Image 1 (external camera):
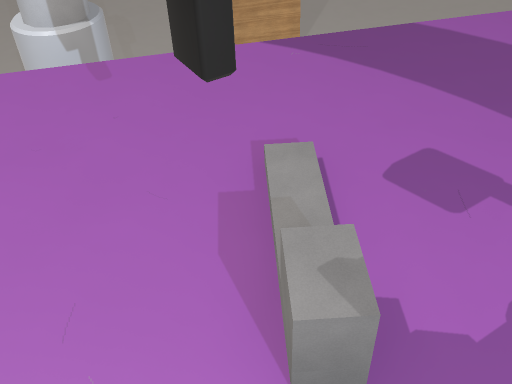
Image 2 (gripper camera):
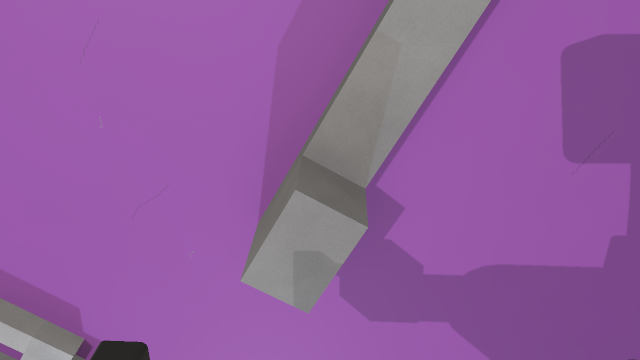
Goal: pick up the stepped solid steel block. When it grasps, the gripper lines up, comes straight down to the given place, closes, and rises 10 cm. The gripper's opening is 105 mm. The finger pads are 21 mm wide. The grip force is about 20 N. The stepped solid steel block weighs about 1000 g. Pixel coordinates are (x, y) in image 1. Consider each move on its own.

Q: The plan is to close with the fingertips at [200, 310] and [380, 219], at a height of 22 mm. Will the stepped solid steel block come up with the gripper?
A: No.

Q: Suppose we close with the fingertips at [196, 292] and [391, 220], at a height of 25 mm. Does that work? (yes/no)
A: no
